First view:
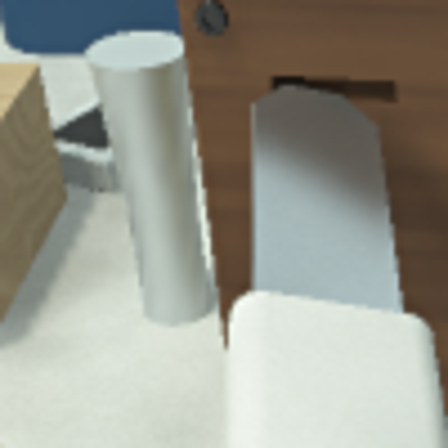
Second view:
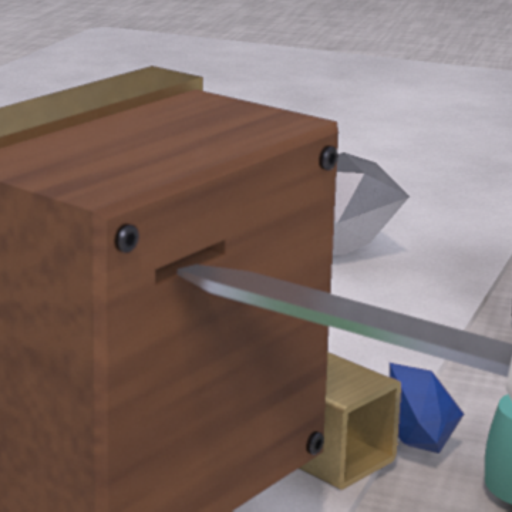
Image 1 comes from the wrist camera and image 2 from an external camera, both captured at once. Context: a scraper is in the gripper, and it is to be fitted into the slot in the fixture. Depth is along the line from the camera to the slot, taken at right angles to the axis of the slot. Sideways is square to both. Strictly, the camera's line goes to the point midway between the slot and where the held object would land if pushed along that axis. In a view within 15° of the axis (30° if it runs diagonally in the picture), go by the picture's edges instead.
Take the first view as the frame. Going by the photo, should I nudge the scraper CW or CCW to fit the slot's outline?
Nudge it 15.6° CCW.
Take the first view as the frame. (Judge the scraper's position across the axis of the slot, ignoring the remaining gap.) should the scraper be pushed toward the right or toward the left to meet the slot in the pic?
toward the right
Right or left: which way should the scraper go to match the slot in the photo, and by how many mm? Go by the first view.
Right, 2.2 mm
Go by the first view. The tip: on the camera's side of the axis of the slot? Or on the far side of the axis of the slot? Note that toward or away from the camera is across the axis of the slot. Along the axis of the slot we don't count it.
Far side
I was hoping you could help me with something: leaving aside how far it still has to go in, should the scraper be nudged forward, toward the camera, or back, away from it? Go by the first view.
forward
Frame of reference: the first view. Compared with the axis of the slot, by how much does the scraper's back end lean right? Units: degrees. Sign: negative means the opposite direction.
15.2
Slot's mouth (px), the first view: (333, 89)
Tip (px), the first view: (313, 92)
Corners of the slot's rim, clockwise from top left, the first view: (269, 75), (397, 81), (397, 102), (271, 96)
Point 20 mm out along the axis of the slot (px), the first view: (300, 149)
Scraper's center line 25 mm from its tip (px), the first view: (320, 185)
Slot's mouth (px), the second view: (191, 262)
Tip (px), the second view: (187, 269)
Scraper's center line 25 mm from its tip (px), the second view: (328, 309)
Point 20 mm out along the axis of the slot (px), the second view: (287, 293)
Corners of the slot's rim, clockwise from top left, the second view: (154, 269), (225, 239), (225, 255), (154, 286)
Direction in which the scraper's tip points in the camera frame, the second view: [-0.89, -0.22, 0.40]
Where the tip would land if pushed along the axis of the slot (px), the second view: (180, 267)
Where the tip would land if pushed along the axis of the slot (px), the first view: (315, 88)
